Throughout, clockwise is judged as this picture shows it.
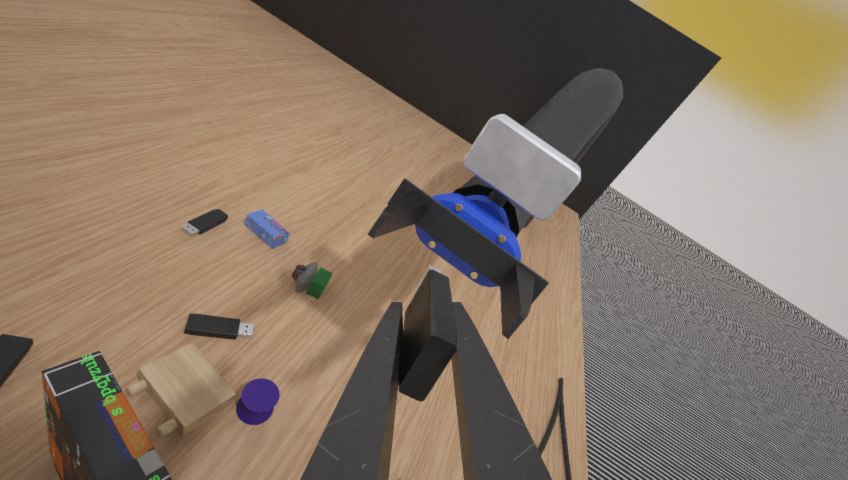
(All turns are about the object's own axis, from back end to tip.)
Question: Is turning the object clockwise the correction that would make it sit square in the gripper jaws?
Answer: no
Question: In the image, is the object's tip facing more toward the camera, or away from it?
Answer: away
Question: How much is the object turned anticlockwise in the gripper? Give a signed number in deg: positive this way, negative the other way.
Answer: -28.5
